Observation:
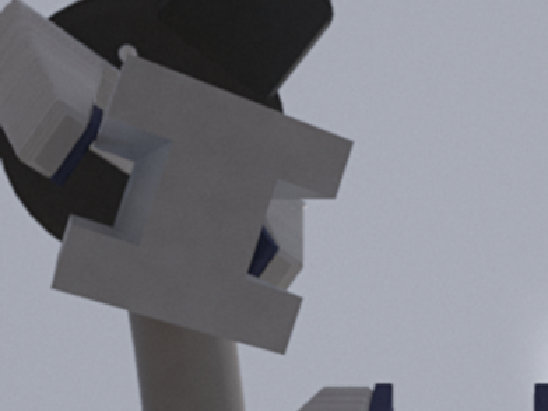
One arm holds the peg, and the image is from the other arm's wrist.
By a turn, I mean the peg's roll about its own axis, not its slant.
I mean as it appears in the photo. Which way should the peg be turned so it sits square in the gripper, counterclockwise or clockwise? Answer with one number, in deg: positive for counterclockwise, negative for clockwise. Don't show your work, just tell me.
-15

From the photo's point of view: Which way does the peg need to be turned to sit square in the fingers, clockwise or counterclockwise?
clockwise
